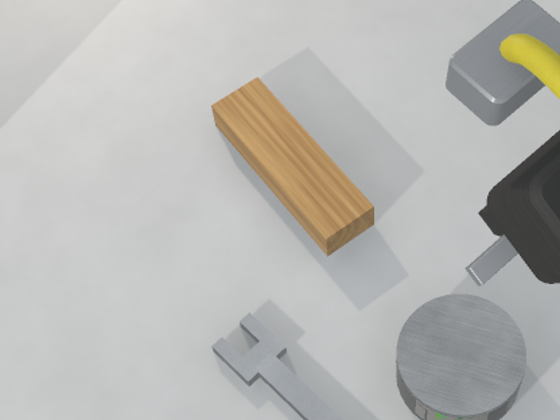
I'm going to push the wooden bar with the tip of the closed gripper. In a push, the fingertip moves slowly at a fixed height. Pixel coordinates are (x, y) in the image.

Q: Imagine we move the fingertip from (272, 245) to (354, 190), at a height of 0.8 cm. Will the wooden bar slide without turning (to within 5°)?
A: No

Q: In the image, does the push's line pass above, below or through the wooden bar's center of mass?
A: Below it

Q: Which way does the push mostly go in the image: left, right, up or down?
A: right
